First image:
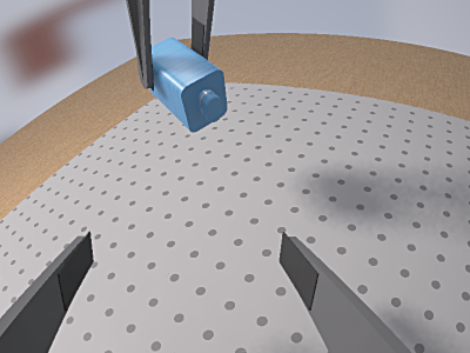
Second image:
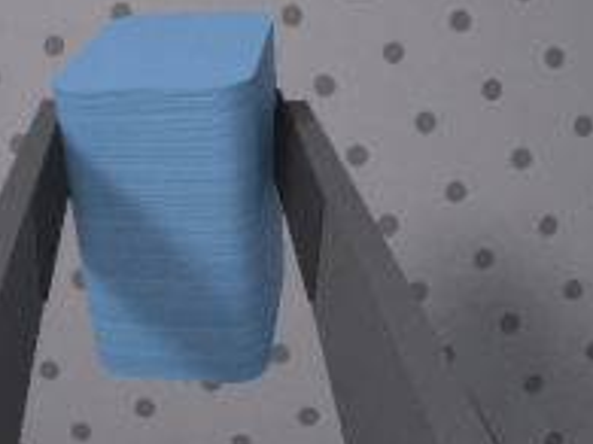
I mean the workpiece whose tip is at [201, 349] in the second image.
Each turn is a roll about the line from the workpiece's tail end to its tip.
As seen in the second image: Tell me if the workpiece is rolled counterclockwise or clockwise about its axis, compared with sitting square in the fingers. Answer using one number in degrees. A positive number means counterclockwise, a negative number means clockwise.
-13
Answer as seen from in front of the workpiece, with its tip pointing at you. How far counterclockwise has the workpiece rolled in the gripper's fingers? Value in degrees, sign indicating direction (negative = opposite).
13
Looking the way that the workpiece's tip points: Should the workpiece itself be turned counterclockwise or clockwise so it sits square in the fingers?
counterclockwise
